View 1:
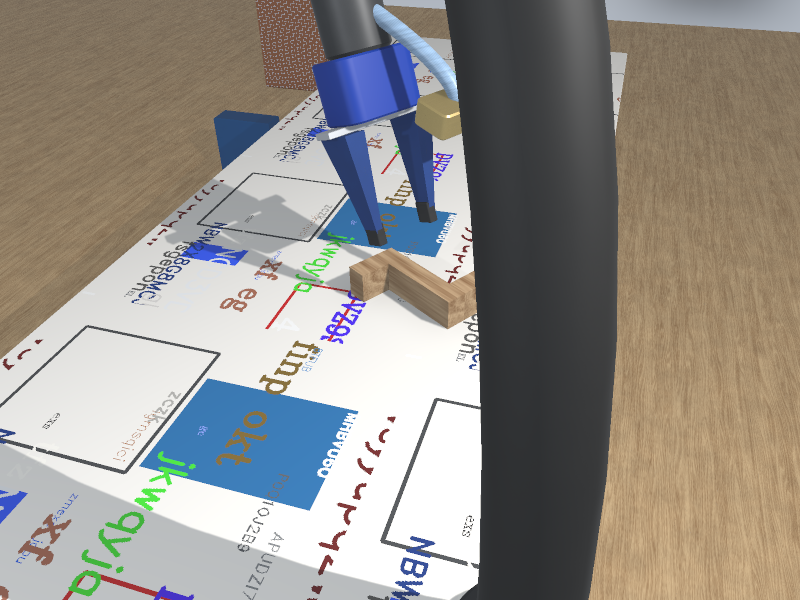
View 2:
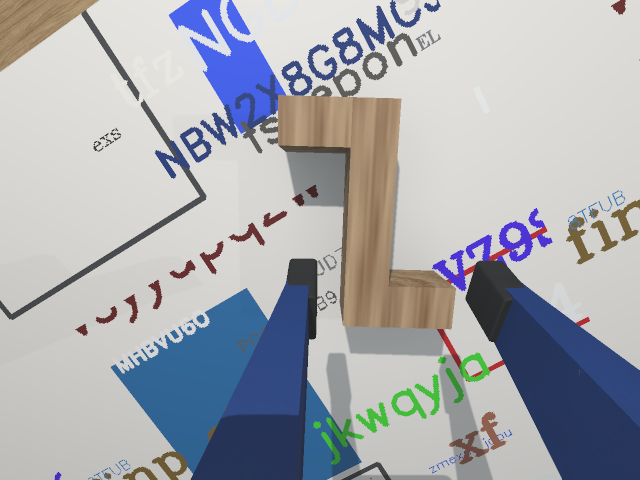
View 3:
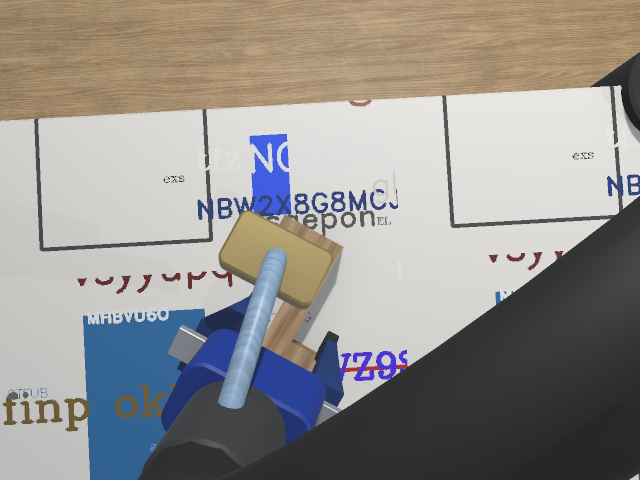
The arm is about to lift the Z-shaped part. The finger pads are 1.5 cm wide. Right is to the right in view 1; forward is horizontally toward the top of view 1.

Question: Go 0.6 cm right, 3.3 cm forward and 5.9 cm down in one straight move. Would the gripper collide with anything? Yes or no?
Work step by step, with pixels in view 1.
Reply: Path of the gripper's tip: (404, 232) to (409, 264)
Height above the table: 7.3 cm to 1.4 cm
After 4.3 cm, a finger hits the Z-shaped part at (376, 265).
Answer: Yes
